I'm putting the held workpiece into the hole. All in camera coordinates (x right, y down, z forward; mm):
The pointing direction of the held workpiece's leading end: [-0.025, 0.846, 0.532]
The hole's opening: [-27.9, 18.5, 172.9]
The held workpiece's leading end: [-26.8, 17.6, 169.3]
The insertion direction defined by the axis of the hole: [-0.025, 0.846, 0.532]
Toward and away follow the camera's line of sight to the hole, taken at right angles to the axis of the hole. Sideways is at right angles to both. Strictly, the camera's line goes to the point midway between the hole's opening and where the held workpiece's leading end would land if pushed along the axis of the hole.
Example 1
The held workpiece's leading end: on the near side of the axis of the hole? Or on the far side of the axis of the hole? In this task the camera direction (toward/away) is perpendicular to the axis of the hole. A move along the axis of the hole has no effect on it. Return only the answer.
Near side
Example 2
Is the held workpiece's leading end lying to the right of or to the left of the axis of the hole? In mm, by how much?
Right, 0.6 mm
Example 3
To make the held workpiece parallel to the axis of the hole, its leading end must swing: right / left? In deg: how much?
0.0°
